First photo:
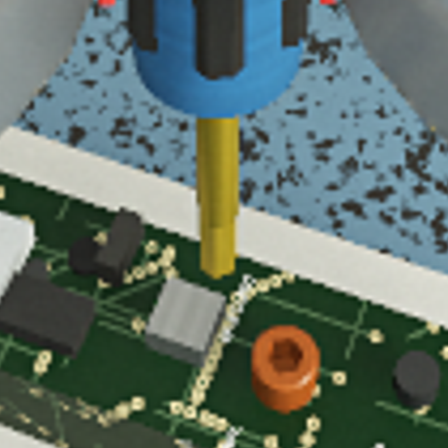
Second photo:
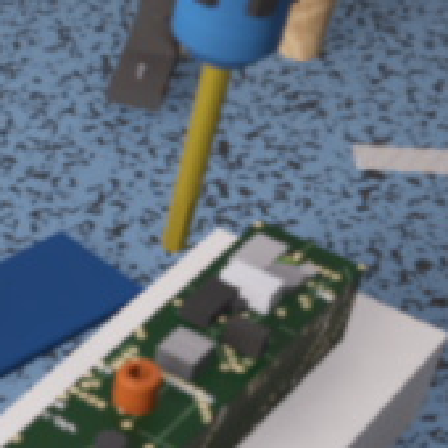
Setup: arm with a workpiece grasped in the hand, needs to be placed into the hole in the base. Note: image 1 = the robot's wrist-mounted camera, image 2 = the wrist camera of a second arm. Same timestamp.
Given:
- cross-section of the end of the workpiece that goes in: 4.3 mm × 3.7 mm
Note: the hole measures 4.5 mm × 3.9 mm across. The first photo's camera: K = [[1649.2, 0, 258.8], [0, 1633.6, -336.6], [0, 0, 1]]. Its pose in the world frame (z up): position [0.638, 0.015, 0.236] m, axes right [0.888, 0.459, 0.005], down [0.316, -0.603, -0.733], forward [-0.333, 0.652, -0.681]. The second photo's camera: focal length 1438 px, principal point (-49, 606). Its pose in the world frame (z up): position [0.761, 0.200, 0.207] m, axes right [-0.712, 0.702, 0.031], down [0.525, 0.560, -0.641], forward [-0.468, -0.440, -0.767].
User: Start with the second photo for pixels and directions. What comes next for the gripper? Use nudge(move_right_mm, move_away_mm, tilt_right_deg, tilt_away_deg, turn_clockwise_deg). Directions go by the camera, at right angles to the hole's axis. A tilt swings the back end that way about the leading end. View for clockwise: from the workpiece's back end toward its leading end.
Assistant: nudge(-1.8, -7.3, -3, 1, 16)
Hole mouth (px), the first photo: (284, 355)
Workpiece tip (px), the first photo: (218, 261)
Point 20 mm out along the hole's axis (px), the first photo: (287, 273)
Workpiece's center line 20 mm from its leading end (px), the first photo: (217, 154)
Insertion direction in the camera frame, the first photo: [-0.01, 0.73, 0.68]
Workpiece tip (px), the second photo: (173, 246)
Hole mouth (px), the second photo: (139, 372)
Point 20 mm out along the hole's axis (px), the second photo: (156, 276)
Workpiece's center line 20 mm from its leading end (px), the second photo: (200, 138)
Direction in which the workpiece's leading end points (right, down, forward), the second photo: [-0.08, 0.62, 0.78]
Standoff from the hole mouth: 2.08 cm
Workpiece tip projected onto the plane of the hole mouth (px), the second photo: (155, 346)
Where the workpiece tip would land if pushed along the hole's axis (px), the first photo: (220, 347)

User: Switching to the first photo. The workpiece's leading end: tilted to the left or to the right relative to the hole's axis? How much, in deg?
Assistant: Left, 0.5°

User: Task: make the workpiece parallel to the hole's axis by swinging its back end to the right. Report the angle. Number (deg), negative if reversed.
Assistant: -0.5
